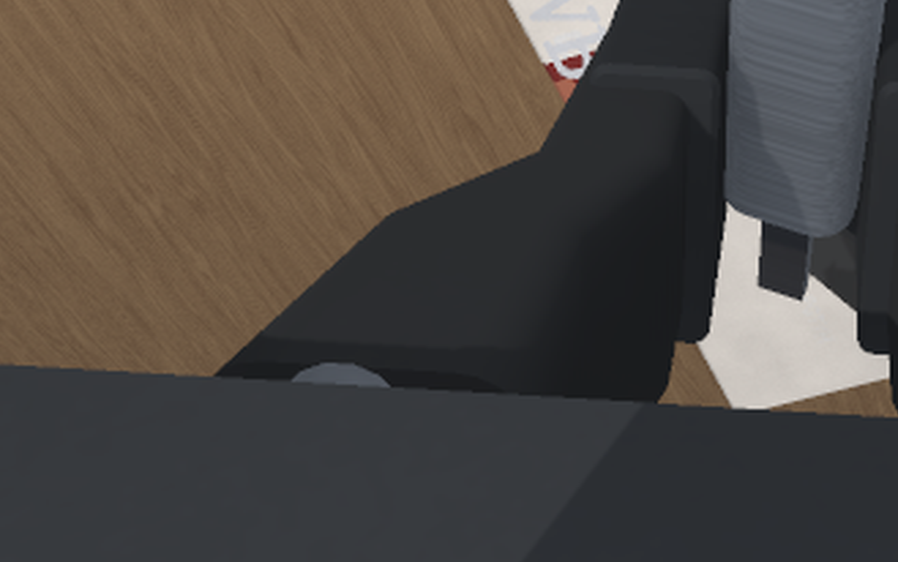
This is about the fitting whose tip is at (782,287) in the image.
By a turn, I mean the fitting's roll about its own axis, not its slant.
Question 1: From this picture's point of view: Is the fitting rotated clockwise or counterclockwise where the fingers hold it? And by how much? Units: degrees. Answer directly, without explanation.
clockwise, 16°

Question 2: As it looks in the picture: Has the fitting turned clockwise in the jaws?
yes
